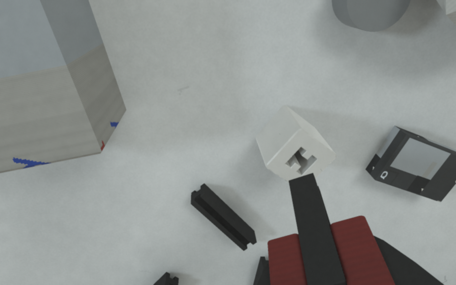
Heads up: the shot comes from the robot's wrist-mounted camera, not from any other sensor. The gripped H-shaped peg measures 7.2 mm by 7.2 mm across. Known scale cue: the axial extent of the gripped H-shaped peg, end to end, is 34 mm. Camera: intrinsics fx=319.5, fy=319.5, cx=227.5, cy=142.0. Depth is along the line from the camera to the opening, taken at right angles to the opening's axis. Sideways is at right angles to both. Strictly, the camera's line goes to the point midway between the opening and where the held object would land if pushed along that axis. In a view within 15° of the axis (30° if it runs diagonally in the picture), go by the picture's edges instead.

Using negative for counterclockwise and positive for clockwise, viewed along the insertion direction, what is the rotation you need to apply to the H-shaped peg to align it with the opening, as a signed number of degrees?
-28°

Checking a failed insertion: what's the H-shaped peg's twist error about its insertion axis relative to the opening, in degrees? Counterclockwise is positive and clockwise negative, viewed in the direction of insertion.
-28°

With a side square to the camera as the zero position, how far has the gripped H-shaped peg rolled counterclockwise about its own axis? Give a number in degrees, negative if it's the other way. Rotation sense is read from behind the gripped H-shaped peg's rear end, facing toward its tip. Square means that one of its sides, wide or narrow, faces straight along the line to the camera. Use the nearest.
7

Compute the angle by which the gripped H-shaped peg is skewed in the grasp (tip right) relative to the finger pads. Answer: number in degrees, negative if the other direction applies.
0

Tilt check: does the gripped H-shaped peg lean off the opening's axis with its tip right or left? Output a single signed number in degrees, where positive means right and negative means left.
9

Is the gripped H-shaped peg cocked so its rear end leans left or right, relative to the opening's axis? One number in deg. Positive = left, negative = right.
9

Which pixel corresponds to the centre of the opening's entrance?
(301, 161)

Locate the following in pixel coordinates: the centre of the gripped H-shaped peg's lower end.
(304, 185)

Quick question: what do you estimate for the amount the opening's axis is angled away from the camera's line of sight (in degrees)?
34

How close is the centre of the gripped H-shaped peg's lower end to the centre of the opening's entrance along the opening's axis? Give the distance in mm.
12.0 mm

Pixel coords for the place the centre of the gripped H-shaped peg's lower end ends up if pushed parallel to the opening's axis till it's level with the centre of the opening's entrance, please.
(293, 164)

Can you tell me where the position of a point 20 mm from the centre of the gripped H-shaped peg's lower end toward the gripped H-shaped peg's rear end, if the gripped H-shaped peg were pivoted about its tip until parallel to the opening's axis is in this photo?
(329, 233)
